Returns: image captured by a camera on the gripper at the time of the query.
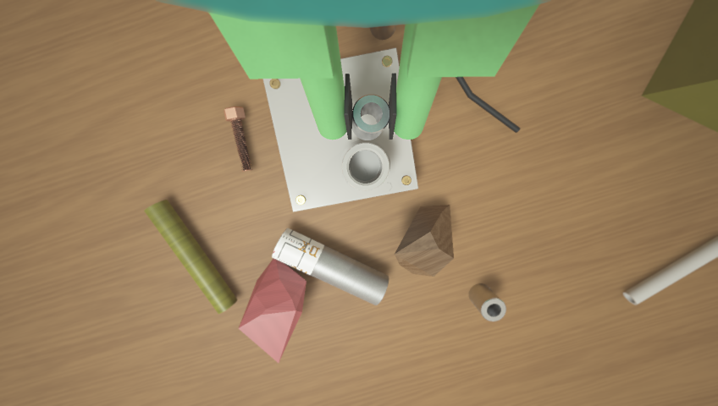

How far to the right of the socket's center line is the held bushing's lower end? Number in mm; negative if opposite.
1

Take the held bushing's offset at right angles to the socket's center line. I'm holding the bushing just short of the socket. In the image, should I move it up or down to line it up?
down

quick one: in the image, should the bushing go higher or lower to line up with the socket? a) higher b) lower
b

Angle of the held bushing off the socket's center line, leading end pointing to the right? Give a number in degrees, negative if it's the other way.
-2.5

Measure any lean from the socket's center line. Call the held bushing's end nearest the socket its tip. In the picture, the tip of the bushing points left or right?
left

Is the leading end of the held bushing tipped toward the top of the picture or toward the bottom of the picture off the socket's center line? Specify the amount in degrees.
Down, 4.7°

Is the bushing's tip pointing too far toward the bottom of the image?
Yes
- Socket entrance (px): (365, 166)
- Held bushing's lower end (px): (367, 123)
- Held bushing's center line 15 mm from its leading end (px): (370, 116)
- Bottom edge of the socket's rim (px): (365, 183)
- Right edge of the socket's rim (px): (382, 166)
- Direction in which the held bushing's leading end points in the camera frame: [-0.05, -0.08, 1.00]

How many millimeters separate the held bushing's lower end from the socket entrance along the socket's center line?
Can't tell exactly when looking along the axis: roughly 0 to 8 mm. A look from the side would settle it.
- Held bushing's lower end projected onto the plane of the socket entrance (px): (367, 124)
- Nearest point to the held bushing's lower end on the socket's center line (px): (365, 167)
